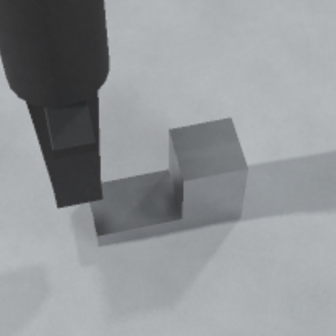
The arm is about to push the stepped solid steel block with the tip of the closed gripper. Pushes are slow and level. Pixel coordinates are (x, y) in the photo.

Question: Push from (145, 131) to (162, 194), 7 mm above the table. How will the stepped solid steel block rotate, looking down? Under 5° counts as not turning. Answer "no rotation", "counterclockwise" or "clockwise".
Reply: counterclockwise
